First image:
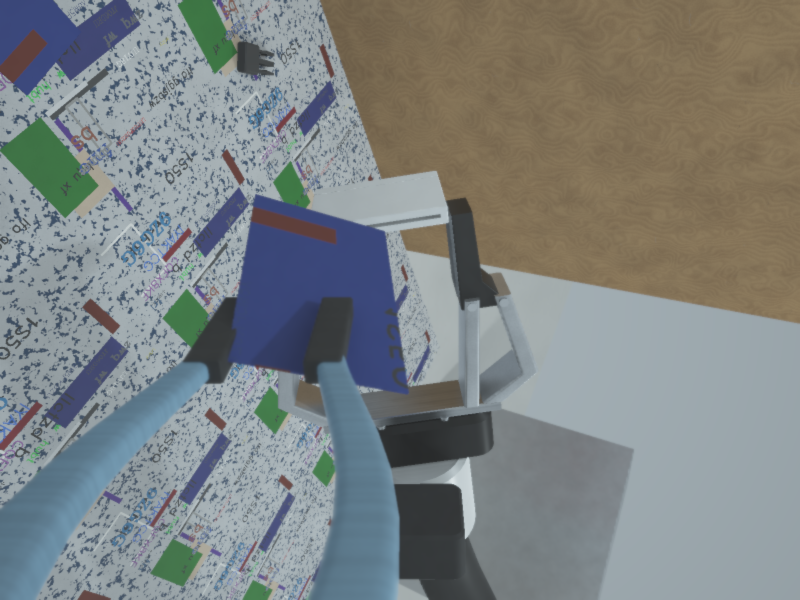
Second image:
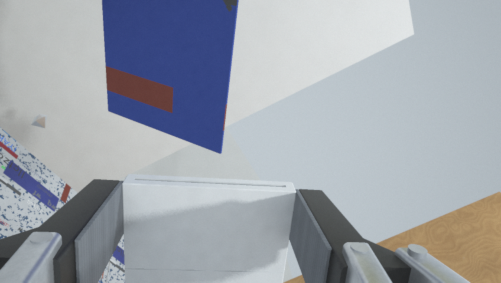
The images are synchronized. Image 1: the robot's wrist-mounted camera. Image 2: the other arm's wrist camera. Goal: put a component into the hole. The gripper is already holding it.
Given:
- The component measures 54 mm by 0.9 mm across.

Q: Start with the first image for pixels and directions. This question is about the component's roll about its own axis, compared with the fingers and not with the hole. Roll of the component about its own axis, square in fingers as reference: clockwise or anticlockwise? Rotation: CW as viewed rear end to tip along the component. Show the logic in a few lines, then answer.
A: Across its tip, its midline runs from (258, 195) to (381, 230)
Square in the fingers, that would run from (257, 217) to (385, 210)
So it's rolled about 23° clockwise
Final answer: Clockwise

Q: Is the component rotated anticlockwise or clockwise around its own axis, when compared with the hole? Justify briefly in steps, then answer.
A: Across its tip, its midline runs from (258, 195) to (381, 230)
Matched to the hole, that would run from (259, 224) to (385, 203)
So it's rolled about 30° clockwise
Final answer: Clockwise

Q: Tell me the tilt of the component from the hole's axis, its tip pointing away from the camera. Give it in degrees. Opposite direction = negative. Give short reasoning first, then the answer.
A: If it were straight, the component would be seen about 25° from end-on
It's seen about 33° from end-on
Its rear end leans 33 - 25 = 8° further from the camera, so its tip points nearer to the camera
Final answer: -8

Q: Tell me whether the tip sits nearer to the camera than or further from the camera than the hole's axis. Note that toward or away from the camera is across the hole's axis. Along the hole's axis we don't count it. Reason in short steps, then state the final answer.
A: The first image: tip at (322, 213), hole at (378, 225)
The second image: tip at (161, 131), hole at (211, 182)
Let g be the gap along the axis, d the offset away from the first image's camera, and s the offset to the right in the first image
s ≈ -23.5 mm
In the first image it looks -5.5 mm out along the axis: 0.44 g + 0.89 d + 0.1 s = -5.5
In the second image it looks 18.7 mm out along the axis: 0.9 g - 0.43 d - 0.1 s = 18.7
Solving: g = 13.3 mm, d = -10.1 mm
Final answer: Nearer

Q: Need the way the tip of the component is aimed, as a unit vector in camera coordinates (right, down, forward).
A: [-0.10, -0.66, 0.74]

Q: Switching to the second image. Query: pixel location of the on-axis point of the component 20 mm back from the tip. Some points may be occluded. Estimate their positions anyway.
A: (162, 81)

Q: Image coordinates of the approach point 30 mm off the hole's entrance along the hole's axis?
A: (216, 101)

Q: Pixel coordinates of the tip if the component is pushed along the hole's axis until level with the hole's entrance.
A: (160, 163)

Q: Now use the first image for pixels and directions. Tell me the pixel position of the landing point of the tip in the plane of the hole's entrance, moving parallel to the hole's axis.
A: (324, 200)
